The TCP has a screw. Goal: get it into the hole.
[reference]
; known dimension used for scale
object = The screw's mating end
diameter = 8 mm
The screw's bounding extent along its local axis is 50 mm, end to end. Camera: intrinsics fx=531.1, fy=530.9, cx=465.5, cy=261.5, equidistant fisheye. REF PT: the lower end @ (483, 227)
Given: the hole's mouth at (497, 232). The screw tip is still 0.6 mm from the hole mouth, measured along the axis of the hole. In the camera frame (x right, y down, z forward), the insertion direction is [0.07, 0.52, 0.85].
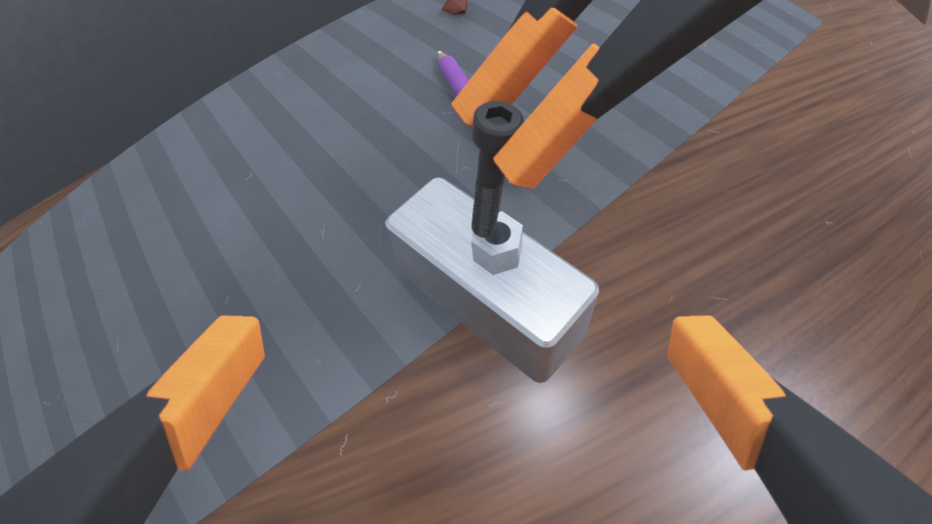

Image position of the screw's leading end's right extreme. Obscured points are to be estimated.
(495, 227)
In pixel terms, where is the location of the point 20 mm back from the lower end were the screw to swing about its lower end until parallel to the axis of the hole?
(480, 188)
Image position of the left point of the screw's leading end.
(471, 227)
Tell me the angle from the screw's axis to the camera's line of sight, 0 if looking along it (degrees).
34
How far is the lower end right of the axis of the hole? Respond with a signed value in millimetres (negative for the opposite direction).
-4.2
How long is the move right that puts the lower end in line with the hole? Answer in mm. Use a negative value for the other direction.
4.2
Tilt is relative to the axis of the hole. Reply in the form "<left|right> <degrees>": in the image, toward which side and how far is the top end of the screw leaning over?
right 7
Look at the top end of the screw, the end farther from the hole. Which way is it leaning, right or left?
Right
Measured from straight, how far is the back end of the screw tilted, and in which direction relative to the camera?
2°, toward the camera
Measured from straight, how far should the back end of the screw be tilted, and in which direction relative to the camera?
2°, away from the camera
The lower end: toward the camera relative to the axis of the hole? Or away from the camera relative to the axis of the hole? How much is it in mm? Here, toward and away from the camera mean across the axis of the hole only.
1.9 mm away
